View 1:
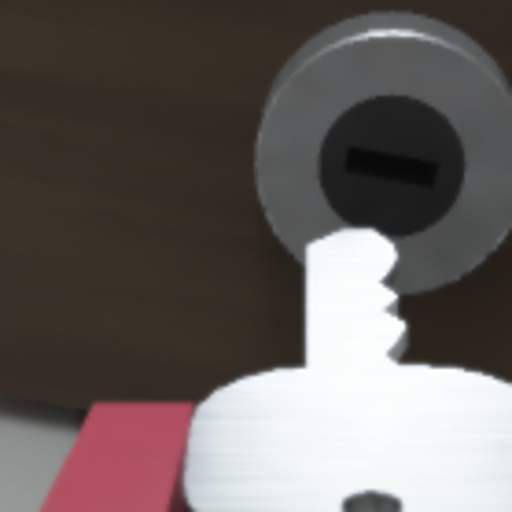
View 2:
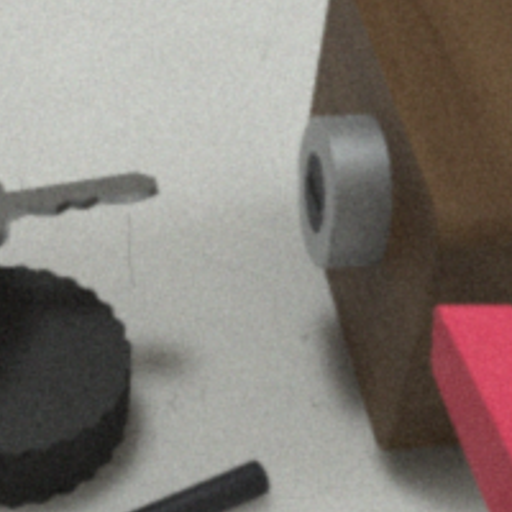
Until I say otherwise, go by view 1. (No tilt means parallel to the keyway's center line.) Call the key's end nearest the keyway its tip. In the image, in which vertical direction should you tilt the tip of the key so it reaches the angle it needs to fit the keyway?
Down
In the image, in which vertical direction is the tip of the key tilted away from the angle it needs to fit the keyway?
Up
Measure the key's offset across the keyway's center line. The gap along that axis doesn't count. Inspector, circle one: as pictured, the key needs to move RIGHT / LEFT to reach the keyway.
Right
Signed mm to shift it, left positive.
-3 mm
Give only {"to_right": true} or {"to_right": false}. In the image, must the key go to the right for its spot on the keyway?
{"to_right": true}
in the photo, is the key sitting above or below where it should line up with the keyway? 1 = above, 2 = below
1
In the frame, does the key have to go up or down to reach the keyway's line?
It has to go down in the frame.
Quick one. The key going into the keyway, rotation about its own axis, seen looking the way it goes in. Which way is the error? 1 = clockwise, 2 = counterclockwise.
2
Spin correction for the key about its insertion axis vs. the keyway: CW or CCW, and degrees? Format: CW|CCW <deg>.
CW 11
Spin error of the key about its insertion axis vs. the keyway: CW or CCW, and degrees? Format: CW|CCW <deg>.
CCW 11
